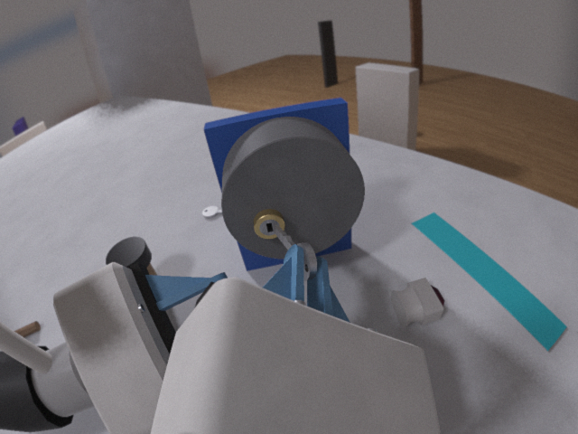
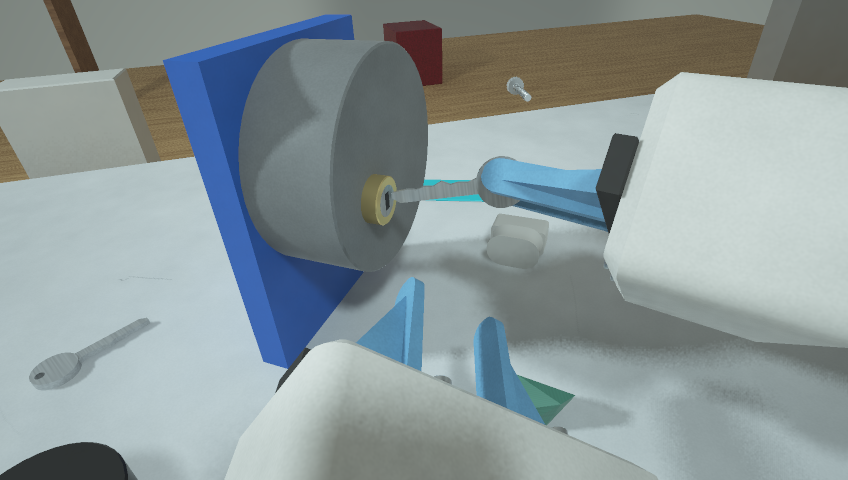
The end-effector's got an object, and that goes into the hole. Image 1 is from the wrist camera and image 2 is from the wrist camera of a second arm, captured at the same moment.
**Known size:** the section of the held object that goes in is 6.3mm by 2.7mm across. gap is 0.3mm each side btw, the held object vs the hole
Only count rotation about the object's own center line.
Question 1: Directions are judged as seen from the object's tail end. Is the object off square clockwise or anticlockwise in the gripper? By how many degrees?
anticlockwise, 30 degrees
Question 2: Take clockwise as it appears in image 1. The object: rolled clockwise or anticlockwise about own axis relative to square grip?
anticlockwise
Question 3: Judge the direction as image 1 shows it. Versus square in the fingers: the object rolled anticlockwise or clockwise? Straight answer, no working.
anticlockwise
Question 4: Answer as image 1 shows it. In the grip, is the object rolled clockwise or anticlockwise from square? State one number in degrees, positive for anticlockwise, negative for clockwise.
30
